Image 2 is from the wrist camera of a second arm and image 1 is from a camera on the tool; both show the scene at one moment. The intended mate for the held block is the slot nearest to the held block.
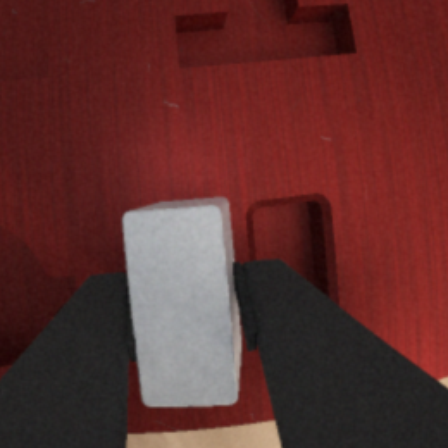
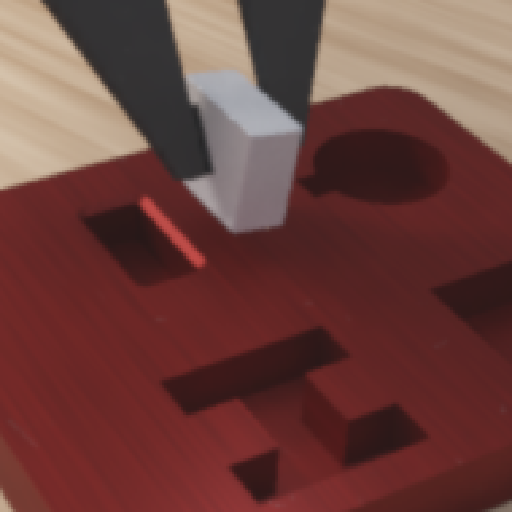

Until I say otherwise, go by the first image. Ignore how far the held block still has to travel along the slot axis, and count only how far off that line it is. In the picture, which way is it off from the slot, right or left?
left
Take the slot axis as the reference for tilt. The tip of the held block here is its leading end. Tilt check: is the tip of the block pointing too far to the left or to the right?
right
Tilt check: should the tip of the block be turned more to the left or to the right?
left
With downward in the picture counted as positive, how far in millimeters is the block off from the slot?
-2 mm
